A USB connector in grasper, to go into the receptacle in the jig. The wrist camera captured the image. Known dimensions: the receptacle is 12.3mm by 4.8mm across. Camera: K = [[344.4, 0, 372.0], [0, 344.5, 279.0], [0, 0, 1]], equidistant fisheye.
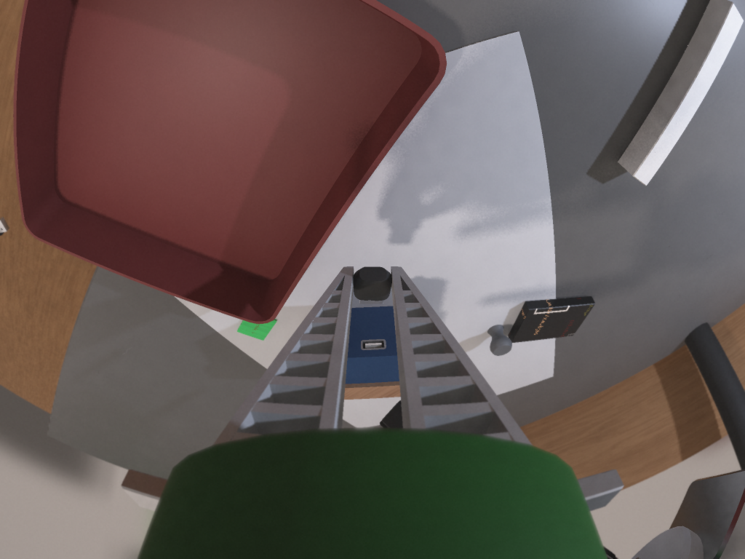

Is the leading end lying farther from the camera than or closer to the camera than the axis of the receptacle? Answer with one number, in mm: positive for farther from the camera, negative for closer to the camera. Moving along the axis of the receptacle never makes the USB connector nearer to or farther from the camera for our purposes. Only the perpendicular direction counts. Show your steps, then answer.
Leading end at [371, 299], receptacle at [373, 344]
Gap along the axis ≈ 31.7 mm
Pushed straight in, it lands at [371, 334]
Its miss has a component of 10.0 px farther from the camera
Scale that way ≈ 1.42 px/mm
Offset = 10.0 / 1.42 = 7.0 mm
Answer: +7.0

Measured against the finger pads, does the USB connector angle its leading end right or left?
Left

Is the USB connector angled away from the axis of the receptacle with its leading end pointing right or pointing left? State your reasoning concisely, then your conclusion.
Leading end at [371, 299]
30 mm back along its center line: [373, 275]
If it were straight, that would be at [370, 257]
The difference has a component of 2.1 px right
At about 2.24 px/mm, that's 2.1 / 2.24 = 0.9 mm
Its rear end leans asin(0.9 / 30) = 2° that way, so its leading end points left
Answer: Left

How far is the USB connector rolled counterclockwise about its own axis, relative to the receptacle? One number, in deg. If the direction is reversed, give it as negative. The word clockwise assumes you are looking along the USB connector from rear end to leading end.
-3

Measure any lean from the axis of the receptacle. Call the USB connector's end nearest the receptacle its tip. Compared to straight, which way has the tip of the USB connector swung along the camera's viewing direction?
Away from the camera

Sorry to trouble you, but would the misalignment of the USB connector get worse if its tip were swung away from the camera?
Yes
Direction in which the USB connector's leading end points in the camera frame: [-0.03, 0.41, 0.91]
